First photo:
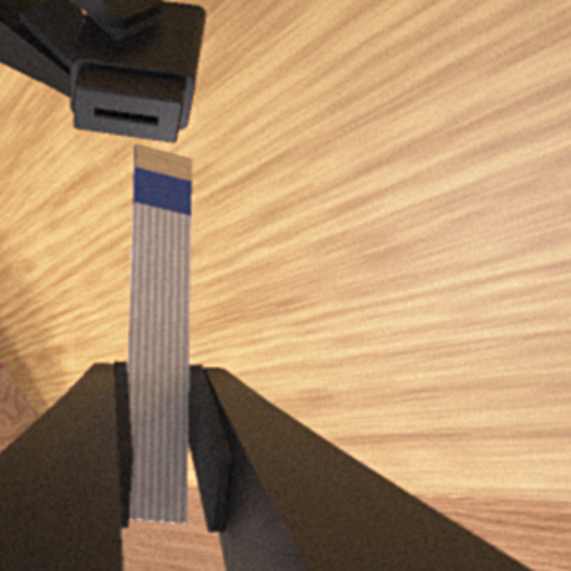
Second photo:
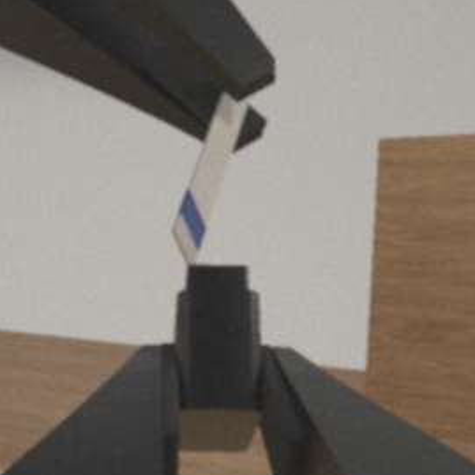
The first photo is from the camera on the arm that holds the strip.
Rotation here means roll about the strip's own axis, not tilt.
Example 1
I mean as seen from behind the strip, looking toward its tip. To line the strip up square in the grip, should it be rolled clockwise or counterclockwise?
Counterclockwise
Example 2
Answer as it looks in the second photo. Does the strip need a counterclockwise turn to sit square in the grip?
No
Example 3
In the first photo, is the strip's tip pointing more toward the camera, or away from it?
Away
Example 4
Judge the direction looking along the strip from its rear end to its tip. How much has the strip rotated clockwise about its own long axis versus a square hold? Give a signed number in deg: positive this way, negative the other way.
23
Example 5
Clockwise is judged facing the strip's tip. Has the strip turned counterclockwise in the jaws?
Yes
